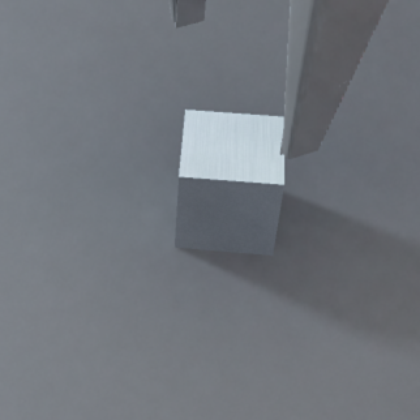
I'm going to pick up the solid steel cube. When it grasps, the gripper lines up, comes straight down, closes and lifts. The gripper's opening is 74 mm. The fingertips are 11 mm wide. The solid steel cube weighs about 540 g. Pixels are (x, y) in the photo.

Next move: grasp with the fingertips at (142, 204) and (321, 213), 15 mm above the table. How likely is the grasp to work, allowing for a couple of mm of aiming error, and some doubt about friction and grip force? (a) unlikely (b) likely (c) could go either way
b
